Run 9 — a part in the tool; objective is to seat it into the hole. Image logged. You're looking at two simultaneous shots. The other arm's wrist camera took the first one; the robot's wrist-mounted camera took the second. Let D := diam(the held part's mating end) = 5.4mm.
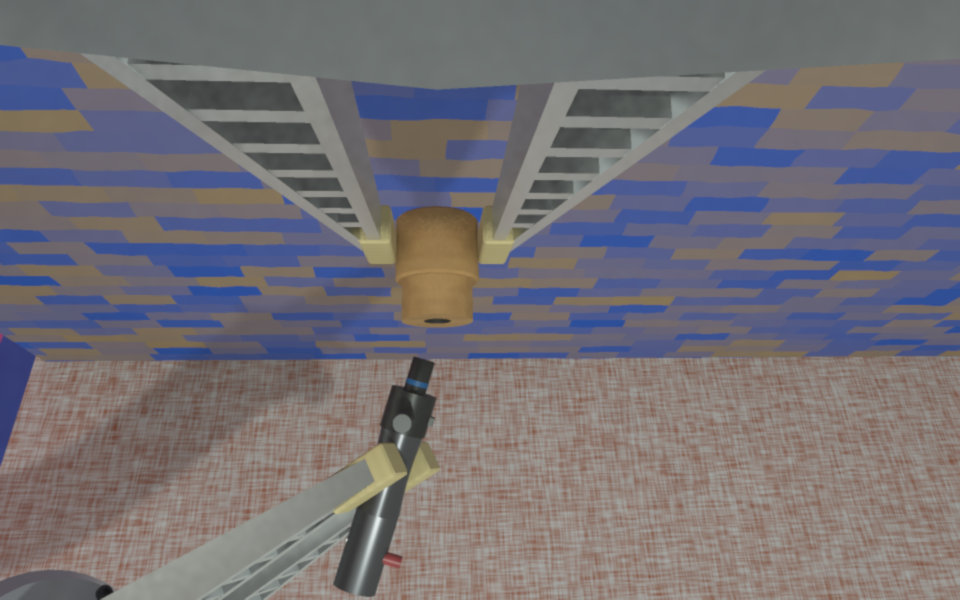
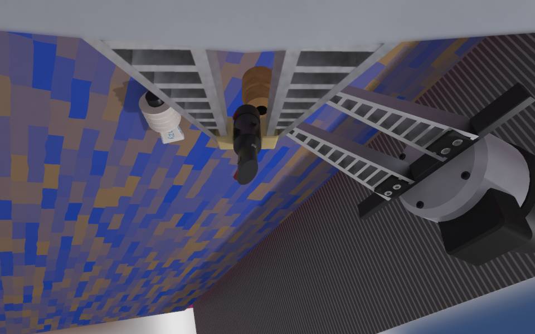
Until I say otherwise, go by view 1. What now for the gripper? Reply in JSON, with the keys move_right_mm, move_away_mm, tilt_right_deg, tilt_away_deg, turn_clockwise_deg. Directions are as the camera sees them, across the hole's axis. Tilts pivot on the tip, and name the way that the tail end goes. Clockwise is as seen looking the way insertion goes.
{"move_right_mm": 3.0, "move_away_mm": -9.3, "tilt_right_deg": 17, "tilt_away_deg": -9, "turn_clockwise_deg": 0}
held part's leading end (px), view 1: (424, 359)
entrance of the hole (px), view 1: (437, 321)
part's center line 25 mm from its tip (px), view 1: (392, 462)
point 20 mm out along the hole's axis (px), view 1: (437, 411)
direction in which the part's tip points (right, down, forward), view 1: [0.29, -0.95, 0.09]
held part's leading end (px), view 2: (247, 109)
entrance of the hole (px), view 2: (261, 110)
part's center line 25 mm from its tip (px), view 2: (247, 132)
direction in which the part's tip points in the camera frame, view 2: [-0.05, -0.51, 0.86]
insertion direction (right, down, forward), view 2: [-0.05, -0.77, 0.64]
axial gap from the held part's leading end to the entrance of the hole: 7 mm
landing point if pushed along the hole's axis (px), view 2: (247, 99)
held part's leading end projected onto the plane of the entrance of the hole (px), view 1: (424, 328)

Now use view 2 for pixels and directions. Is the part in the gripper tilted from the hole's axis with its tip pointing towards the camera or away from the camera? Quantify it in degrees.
19.3° away

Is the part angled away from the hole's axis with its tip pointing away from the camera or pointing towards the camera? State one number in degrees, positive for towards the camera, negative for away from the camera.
-19.3
